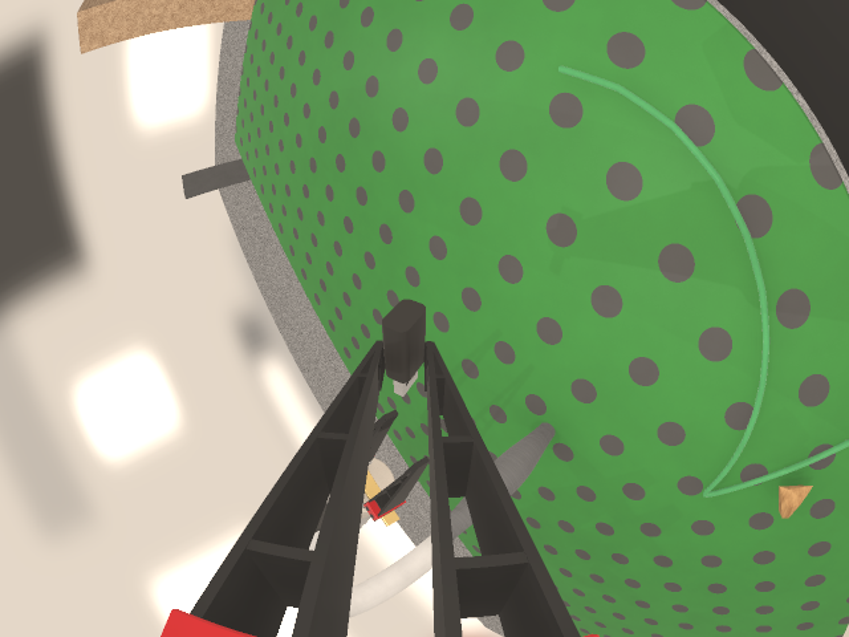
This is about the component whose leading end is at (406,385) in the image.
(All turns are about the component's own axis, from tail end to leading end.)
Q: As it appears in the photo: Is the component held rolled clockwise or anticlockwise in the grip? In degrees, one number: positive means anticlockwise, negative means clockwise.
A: -29
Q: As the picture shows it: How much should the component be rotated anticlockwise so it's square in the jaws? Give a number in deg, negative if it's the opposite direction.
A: 29
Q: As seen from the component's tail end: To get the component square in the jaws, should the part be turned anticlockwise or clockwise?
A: anticlockwise
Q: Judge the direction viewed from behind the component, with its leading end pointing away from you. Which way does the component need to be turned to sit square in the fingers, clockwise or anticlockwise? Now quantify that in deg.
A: 29° anticlockwise
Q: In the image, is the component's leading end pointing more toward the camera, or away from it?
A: away
